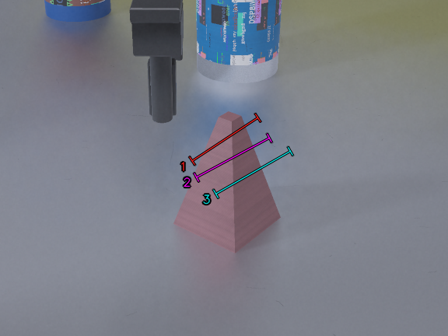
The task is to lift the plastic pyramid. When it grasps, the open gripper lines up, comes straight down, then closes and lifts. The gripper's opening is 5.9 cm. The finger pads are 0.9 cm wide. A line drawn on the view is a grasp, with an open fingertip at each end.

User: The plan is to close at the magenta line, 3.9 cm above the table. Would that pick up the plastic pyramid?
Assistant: Yes.
